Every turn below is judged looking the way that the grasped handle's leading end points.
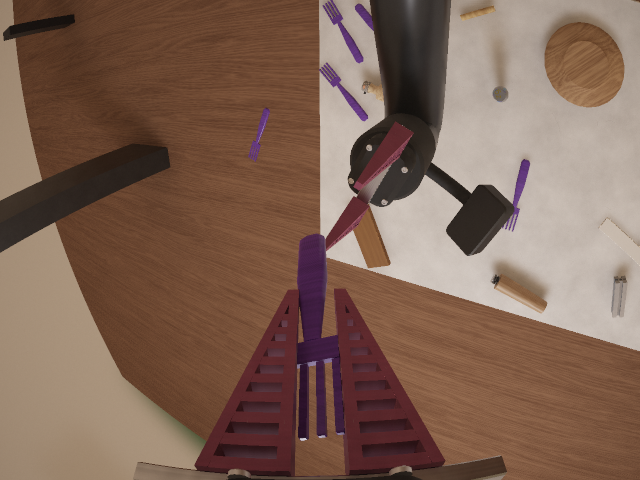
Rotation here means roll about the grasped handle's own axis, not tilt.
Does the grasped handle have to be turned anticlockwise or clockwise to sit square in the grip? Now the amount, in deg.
Clockwise, 15 degrees
